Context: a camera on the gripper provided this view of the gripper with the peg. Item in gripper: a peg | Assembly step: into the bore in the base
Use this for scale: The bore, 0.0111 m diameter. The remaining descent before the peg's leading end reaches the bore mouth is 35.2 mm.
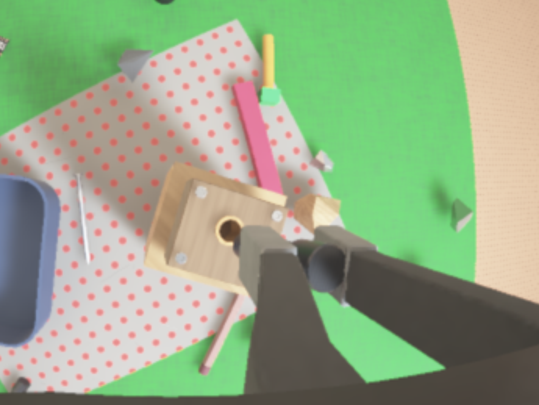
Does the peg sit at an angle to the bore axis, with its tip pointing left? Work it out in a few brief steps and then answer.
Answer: Tip at (243, 245)
50 mm back along its center line: (310, 263)
If it were straight, that would be at (283, 264)
The difference has a component of 27.1 px right
At about 3.35 px/mm, that's 27.1 / 3.35 = 8.1 mm
Its back end leans asin(8.1 / 50) = 9° that way, so its tip points left
Answer: Yes

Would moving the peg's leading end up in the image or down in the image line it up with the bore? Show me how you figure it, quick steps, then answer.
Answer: Tip at (243, 245), bore at (230, 231)
Gap along the axis ≈ 35.2 mm
Pushed straight in, it lands at (227, 237)
Its miss has a component of 6.8 px down in the image
Scale that way ≈ 2.12 px/mm
Offset = 6.8 / 2.12 = 3.2 mm
Answer: Up

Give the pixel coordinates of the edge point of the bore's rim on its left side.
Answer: (218, 231)

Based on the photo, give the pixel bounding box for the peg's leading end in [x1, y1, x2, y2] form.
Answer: [234, 235, 252, 255]

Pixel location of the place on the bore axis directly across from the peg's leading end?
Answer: (247, 237)
